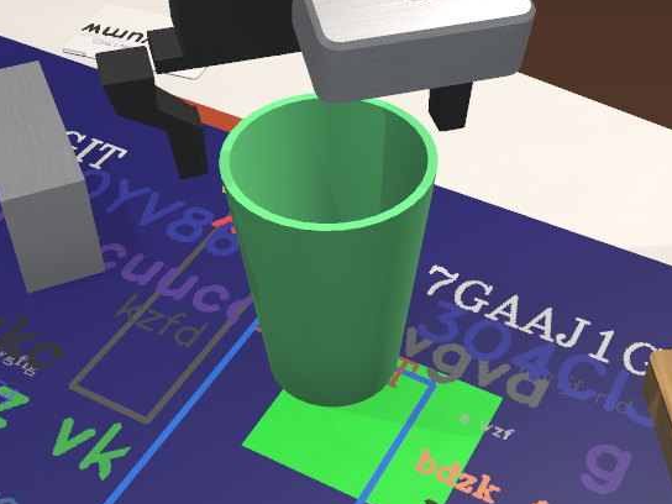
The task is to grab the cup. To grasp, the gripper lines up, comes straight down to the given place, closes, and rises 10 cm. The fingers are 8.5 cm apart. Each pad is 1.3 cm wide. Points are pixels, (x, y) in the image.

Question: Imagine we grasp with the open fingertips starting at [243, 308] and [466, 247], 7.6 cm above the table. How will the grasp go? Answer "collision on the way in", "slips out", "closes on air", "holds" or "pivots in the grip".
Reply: slips out
